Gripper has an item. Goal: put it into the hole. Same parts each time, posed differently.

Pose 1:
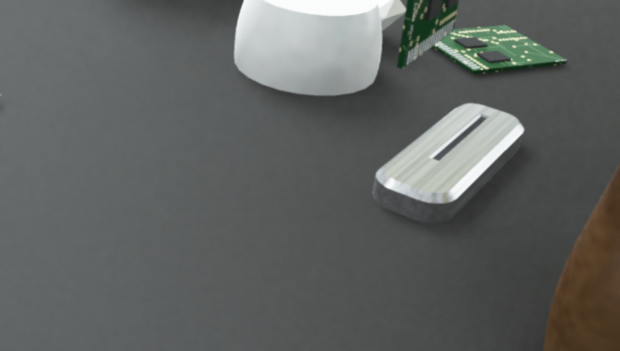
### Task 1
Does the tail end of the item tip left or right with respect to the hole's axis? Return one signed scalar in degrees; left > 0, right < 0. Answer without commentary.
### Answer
1
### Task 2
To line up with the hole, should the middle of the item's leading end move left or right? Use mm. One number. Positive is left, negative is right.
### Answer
-14.1
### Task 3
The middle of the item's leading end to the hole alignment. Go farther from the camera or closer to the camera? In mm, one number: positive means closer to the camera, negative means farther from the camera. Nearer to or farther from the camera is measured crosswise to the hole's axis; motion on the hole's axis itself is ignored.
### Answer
-13.0
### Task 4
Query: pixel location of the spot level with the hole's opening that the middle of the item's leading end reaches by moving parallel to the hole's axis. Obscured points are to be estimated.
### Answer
[408, 145]
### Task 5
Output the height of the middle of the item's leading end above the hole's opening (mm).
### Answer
28.9

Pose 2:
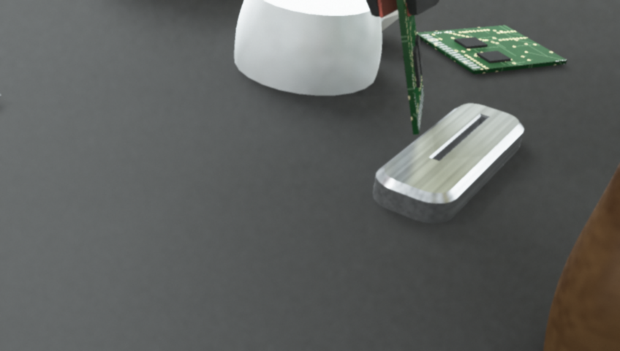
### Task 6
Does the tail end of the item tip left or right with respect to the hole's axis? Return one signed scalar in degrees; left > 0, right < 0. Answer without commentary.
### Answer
17
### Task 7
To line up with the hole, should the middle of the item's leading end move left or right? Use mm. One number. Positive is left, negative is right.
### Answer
-13.0
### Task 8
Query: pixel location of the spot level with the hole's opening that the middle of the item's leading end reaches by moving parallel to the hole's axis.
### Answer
[415, 129]
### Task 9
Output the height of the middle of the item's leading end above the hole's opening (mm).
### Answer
4.9

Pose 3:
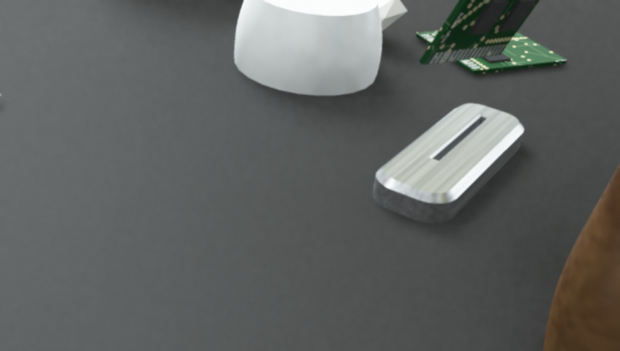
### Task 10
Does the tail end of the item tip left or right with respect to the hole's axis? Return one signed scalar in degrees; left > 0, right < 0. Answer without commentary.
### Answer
-21
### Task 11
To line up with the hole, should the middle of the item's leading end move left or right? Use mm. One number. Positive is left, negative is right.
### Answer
-4.4
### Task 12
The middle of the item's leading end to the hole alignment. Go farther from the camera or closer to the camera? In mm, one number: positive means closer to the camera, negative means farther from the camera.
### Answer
-11.2
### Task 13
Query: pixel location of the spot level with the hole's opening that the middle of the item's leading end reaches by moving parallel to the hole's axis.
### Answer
[442, 149]
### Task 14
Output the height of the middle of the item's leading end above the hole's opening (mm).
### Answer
27.4

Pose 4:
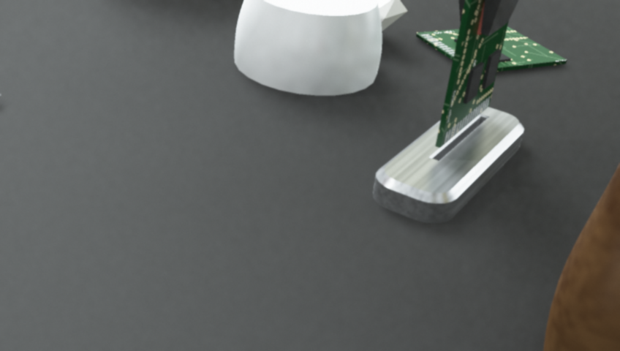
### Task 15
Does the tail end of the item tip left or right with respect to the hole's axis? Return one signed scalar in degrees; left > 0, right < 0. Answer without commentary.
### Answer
0
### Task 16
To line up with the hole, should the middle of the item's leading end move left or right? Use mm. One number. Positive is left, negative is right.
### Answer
0.0
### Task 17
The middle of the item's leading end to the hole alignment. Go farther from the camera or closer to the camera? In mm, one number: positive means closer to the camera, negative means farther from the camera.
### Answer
0.0
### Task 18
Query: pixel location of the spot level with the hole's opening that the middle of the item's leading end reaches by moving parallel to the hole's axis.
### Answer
[461, 136]
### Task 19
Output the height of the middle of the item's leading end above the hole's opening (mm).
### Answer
3.3

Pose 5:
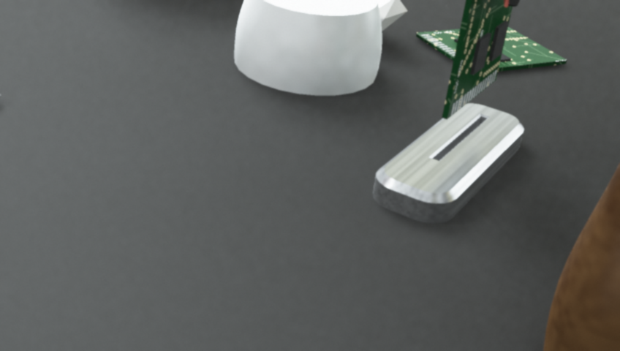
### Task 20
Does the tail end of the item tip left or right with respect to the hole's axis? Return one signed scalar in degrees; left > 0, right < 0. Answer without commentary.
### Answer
0
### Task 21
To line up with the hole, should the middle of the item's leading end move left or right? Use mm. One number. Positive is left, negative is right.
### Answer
0.2
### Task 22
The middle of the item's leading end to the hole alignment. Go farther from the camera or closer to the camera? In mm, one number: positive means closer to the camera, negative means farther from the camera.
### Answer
-0.1
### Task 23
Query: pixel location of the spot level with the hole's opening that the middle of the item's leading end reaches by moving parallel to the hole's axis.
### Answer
[461, 136]
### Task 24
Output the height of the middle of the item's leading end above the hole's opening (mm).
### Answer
12.0
